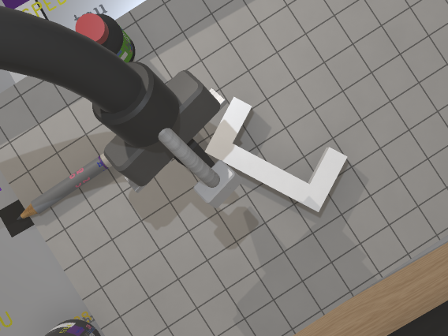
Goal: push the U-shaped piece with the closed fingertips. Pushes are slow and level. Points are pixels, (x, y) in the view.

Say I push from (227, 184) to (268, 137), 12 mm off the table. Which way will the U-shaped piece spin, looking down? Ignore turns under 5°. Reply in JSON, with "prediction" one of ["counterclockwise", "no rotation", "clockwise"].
{"prediction": "clockwise"}
